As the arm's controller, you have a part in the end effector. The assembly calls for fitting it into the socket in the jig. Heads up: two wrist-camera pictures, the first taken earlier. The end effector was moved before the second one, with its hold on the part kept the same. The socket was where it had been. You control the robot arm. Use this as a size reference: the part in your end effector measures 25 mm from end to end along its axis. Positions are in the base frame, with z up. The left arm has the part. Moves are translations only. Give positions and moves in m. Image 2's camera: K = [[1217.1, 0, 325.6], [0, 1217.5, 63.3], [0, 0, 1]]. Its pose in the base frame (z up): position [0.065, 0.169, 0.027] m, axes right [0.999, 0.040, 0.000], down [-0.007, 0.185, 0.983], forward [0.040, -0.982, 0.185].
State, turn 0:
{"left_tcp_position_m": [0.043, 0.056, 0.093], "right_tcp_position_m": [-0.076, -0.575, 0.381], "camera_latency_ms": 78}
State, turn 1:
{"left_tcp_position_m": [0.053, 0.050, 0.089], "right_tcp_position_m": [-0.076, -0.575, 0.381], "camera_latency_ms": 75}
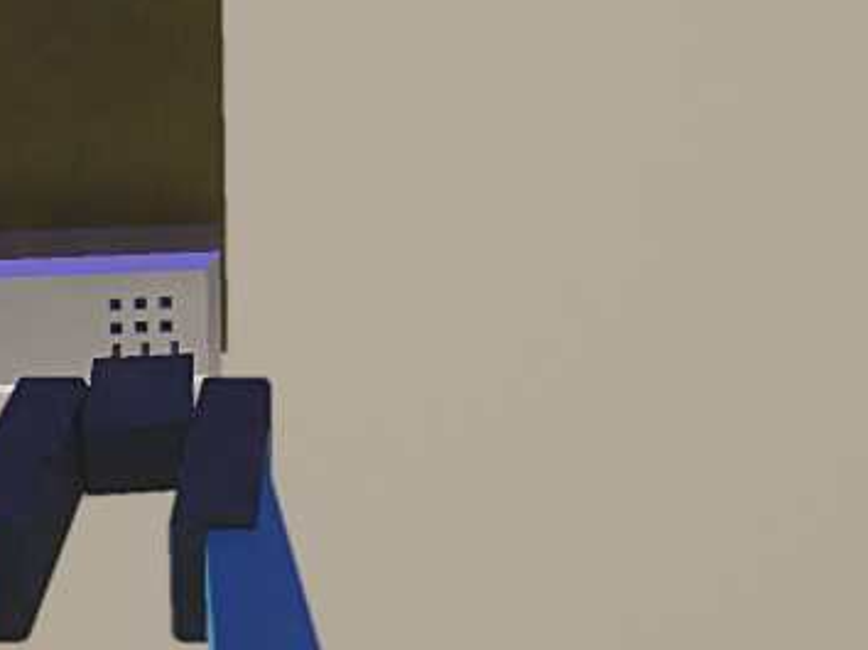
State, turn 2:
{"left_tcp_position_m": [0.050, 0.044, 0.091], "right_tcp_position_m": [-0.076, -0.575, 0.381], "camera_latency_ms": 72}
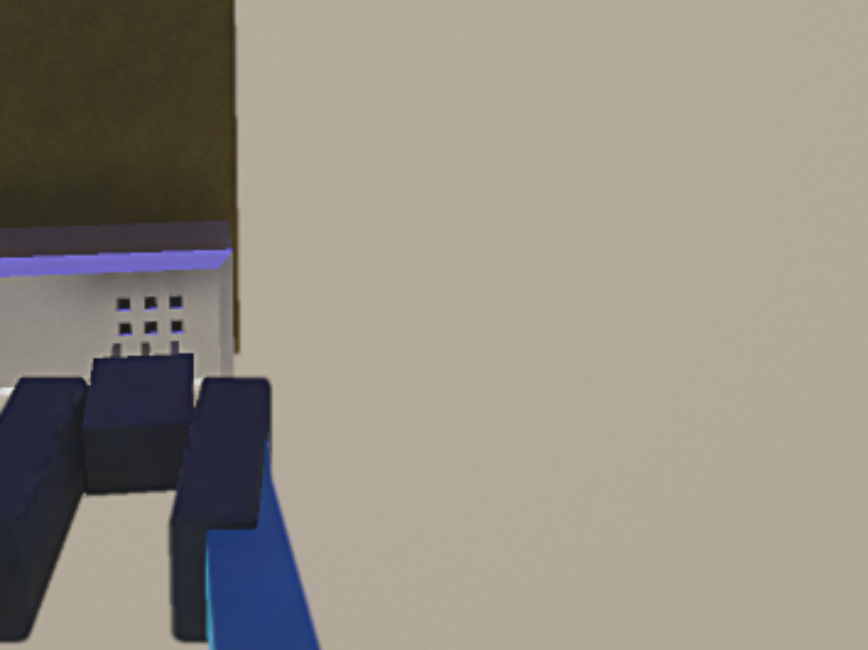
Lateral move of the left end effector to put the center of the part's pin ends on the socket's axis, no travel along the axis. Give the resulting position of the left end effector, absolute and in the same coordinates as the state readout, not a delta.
[0.050, 0.044, 0.091]

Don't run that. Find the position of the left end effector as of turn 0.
[0.043, 0.056, 0.093]

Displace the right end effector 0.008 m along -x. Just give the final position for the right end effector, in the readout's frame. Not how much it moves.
[-0.084, -0.575, 0.381]
